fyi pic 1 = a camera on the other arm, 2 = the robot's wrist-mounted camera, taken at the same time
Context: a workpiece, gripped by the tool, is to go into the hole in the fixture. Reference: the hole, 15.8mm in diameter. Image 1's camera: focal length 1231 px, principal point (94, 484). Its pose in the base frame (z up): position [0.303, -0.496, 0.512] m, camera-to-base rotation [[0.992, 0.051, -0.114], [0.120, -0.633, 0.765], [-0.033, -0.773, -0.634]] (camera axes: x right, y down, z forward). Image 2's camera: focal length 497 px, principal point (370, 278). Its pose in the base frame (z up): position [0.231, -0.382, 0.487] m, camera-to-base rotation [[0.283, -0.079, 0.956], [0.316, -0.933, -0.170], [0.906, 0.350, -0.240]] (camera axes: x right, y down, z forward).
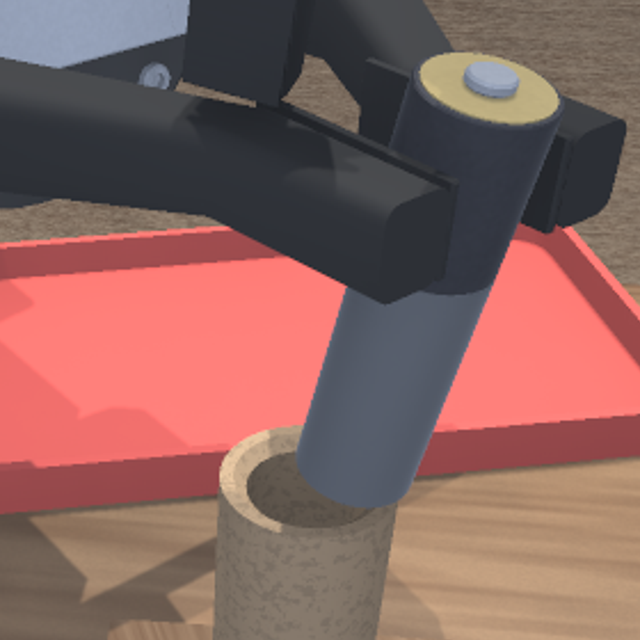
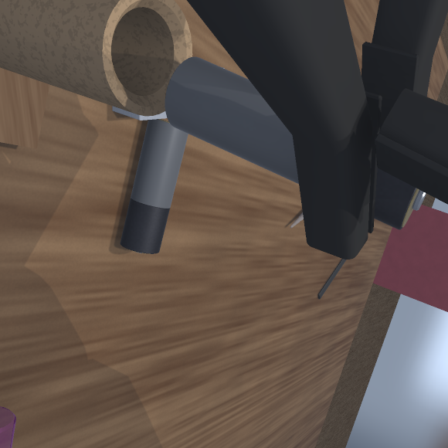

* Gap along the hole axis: 5.6 mm
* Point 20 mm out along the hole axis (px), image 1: (322, 345)
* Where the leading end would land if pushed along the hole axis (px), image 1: (348, 502)
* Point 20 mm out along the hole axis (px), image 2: (241, 82)
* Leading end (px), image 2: (186, 92)
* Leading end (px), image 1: (353, 467)

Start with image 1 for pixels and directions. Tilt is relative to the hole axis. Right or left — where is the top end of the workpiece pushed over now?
It is pushed over to the right.

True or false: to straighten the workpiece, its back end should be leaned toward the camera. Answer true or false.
false

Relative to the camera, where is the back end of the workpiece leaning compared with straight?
Toward the camera
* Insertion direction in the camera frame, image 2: [-0.91, -0.35, 0.24]
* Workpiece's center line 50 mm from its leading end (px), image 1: (489, 86)
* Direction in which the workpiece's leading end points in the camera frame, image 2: [-0.90, -0.42, 0.08]
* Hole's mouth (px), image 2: (152, 55)
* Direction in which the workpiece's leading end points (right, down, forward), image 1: [-0.10, 0.69, 0.71]

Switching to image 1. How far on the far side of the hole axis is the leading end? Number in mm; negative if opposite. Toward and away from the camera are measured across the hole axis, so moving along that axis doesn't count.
-3.9

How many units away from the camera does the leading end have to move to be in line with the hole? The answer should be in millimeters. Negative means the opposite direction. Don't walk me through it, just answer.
3.9
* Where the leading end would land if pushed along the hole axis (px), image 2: (163, 85)
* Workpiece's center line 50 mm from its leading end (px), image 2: (417, 196)
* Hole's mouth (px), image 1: (308, 478)

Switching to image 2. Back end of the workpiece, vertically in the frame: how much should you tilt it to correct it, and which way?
6°, up

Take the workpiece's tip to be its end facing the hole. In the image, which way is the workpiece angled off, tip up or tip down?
Tip up
